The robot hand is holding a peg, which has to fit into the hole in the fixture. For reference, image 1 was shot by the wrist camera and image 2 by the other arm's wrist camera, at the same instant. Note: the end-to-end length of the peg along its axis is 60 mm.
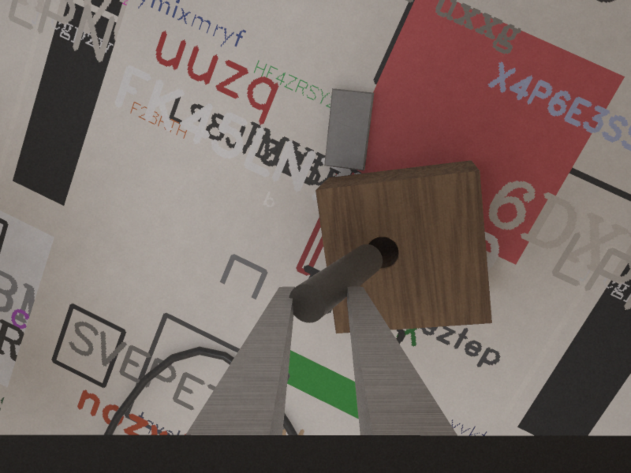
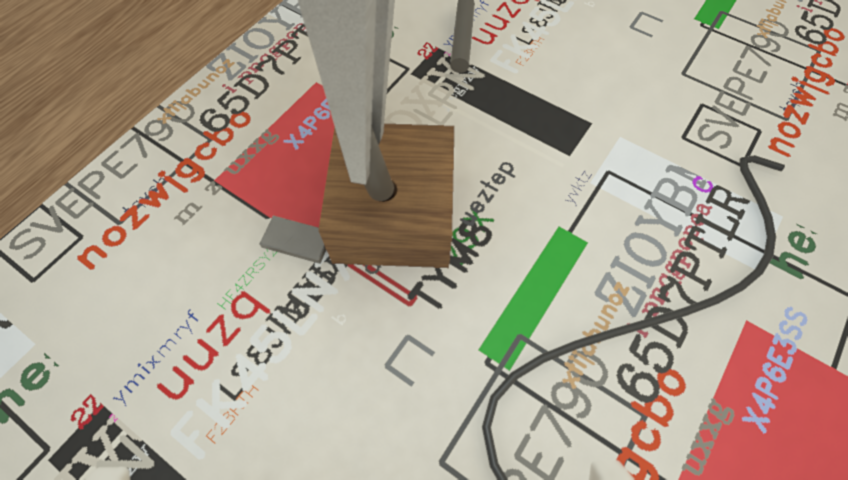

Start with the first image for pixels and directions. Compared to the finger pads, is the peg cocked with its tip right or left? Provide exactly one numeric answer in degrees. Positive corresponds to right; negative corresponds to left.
23
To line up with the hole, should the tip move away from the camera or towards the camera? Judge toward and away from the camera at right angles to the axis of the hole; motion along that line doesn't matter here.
towards
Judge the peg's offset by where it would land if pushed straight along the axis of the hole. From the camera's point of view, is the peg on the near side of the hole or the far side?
The far side.
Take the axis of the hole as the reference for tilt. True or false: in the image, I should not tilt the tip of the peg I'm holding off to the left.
False
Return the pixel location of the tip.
(367, 259)
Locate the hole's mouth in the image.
(382, 252)
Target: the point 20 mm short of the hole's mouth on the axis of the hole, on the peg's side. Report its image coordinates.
(379, 266)
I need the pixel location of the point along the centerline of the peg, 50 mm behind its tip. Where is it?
(318, 294)
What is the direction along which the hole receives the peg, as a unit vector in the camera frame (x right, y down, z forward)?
[0.17, -0.23, 0.96]
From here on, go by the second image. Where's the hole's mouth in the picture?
(383, 189)
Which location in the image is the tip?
(380, 188)
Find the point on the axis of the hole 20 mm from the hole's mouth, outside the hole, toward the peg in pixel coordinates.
(380, 165)
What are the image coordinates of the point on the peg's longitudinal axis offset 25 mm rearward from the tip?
(371, 168)
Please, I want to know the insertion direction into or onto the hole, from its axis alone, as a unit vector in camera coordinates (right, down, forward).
[0.01, 0.43, 0.90]
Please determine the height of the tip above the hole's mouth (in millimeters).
9.5 mm
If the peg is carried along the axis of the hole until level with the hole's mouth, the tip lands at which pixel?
(382, 199)
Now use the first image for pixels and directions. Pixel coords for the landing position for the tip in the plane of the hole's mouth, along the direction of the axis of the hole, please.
(369, 253)
